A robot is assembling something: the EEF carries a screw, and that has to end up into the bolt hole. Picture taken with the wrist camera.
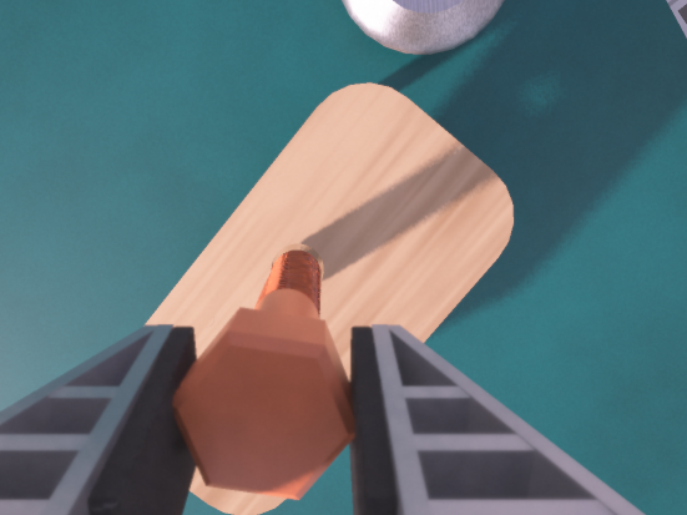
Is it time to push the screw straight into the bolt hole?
Yes. It's lined up and straight, so push it straight in.
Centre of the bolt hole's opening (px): [297, 269]
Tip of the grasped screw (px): [296, 273]
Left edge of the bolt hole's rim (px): [271, 269]
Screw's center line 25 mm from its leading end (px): [289, 305]
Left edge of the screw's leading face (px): [273, 273]
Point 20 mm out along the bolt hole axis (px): [292, 293]
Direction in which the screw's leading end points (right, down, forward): [0.00, -0.16, 0.99]
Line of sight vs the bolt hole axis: 12 degrees
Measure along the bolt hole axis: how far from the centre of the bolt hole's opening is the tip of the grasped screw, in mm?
Hard to tell from nearly end-on: about 0 to 5 mm. A look from the side would settle it.
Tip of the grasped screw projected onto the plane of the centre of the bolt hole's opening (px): [297, 270]
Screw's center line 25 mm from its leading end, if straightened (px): [289, 305]
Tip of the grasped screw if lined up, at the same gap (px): [297, 272]
